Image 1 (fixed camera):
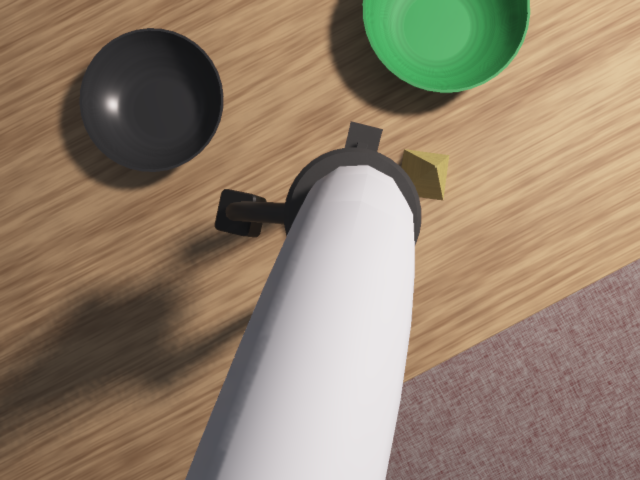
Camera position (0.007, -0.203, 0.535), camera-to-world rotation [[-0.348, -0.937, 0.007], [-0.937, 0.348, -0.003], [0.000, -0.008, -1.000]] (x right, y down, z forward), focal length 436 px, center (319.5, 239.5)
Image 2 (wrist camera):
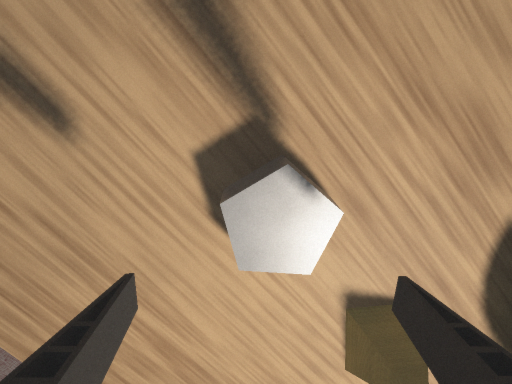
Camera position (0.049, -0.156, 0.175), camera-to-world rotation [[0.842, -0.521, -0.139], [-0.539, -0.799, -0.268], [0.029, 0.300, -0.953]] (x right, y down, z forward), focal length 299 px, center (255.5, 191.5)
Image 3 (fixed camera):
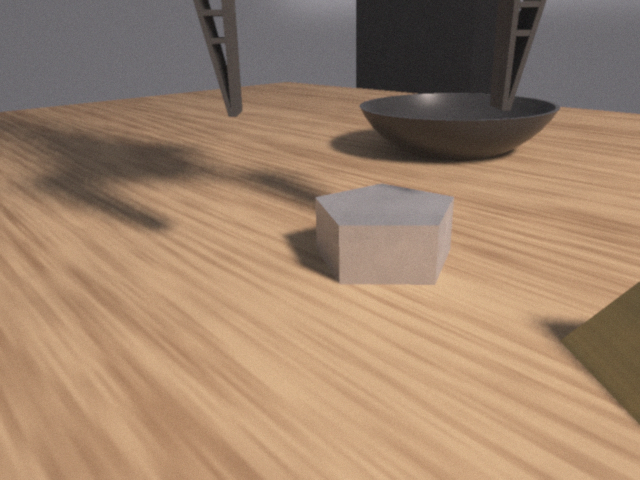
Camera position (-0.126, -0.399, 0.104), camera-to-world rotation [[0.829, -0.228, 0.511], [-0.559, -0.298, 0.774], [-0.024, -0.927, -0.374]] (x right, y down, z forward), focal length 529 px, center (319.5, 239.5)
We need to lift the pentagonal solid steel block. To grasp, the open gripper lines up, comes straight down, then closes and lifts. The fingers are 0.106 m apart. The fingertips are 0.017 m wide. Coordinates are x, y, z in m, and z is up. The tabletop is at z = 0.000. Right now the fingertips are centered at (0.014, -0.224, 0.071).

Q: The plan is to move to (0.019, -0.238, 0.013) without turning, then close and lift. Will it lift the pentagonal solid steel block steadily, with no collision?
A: Yes

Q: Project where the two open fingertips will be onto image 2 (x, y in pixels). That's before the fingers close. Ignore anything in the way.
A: (192, 243) and (366, 245)
